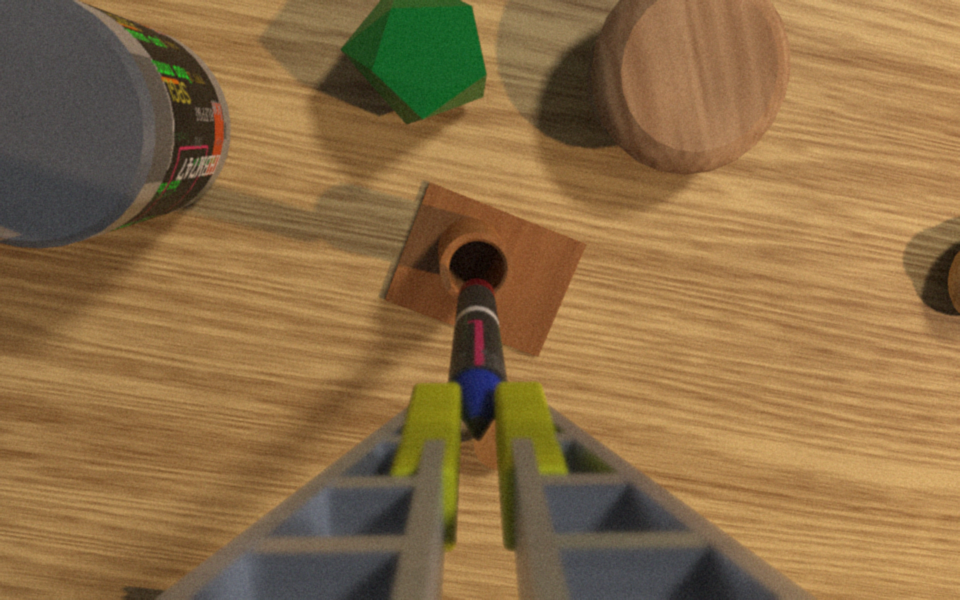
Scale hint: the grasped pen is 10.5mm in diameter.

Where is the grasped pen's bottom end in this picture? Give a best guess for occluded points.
(476, 296)

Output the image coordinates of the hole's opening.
(477, 269)

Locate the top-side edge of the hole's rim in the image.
(477, 241)

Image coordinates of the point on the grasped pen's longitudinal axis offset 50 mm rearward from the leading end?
(477, 338)

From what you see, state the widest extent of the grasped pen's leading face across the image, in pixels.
30 px

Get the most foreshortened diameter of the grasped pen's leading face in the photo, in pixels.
29 px

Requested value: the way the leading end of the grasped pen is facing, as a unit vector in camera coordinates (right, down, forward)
[-0.01, -0.19, 0.98]

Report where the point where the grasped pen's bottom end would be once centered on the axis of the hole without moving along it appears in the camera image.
(479, 275)

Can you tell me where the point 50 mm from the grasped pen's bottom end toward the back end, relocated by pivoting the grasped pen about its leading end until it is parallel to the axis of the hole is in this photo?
(491, 345)

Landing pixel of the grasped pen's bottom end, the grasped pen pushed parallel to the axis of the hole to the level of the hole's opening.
(474, 289)

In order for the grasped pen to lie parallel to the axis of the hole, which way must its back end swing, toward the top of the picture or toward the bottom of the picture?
down

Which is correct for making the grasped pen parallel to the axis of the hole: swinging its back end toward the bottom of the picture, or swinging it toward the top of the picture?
down

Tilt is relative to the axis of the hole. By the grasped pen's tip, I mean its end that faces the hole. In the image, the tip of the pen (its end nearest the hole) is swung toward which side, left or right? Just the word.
right

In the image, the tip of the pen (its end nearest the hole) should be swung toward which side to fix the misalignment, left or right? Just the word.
left

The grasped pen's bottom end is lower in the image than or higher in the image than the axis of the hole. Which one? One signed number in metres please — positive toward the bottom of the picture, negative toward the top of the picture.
+0.0061

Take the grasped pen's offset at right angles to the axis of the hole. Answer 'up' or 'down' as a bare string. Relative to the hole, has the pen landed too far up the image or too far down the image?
down
